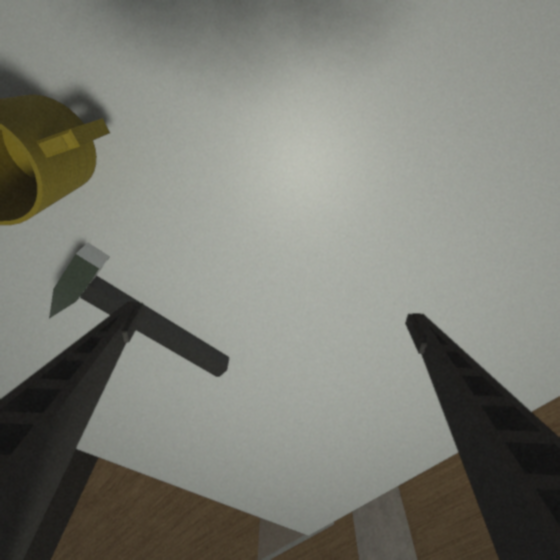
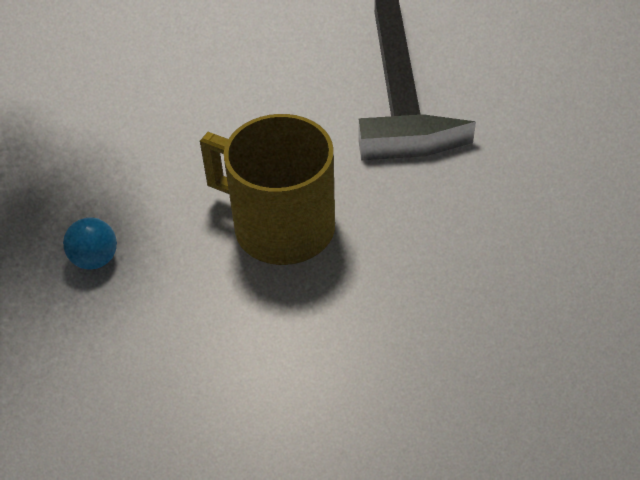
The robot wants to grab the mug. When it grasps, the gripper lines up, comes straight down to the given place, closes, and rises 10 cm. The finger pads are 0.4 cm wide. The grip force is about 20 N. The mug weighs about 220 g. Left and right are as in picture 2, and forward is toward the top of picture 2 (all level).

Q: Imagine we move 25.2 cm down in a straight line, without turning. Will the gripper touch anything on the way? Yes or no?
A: Yes
